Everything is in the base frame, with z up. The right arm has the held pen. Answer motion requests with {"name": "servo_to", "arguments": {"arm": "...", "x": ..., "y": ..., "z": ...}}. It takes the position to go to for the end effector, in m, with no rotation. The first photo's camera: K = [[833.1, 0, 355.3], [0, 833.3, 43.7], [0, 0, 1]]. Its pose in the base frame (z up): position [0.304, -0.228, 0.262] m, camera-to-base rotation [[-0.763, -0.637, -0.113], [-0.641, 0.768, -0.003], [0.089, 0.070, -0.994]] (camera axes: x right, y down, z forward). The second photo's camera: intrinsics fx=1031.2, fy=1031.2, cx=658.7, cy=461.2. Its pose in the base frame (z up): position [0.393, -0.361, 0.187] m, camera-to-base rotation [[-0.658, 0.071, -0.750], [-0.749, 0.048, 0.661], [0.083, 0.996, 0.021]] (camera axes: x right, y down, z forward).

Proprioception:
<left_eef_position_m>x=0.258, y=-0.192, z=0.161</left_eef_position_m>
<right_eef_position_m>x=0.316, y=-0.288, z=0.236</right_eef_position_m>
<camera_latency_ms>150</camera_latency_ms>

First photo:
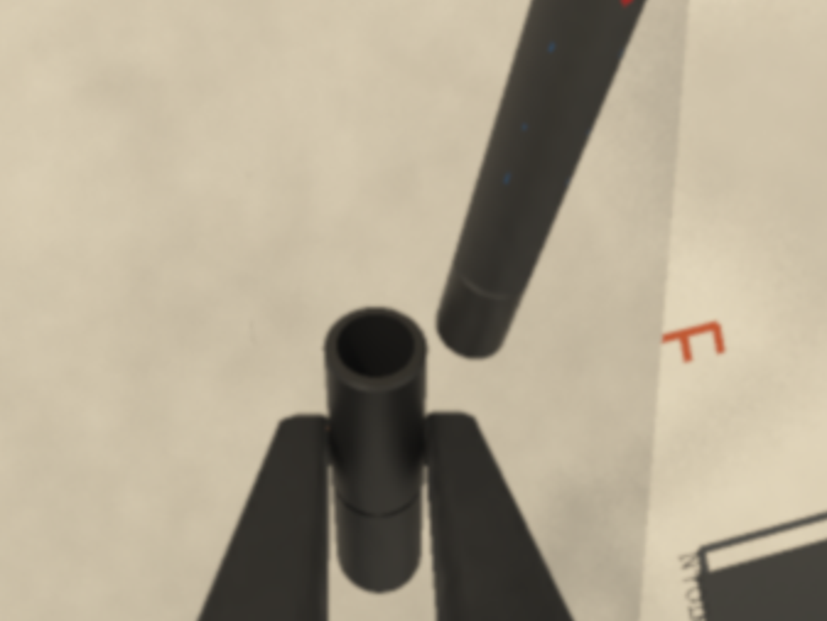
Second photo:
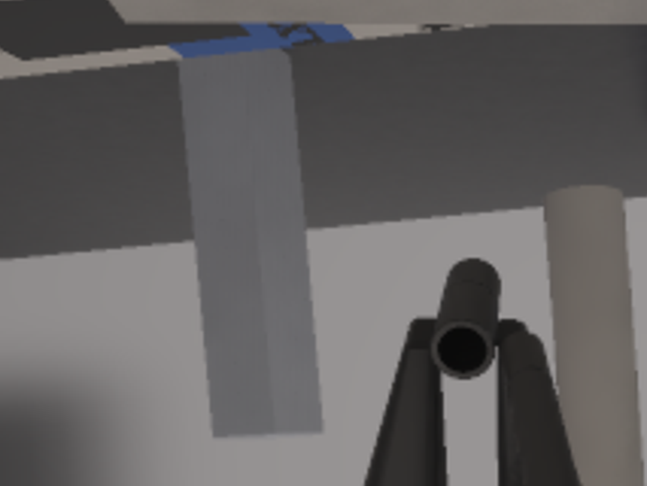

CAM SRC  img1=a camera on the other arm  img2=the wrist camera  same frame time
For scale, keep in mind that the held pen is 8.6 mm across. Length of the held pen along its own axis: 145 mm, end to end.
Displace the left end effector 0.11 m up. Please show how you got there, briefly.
Now at x=0.258, y=-0.192, z=0.161
Move by x=0.000, y=0.000, z=0.110
x: 0.258 + 0.000 = 0.258
y: -0.192 + 0.000 = -0.192
z: 0.161 + 0.110 = 0.271
Answer: {"name": "servo_to", "arguments": {"arm": "left", "x": 0.258, "y": -0.192, "z": 0.271}}

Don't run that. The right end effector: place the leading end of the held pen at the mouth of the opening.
{"name": "servo_to", "arguments": {"arm": "right", "x": 0.324, "y": -0.280, "z": 0.235}}

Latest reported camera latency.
150 ms
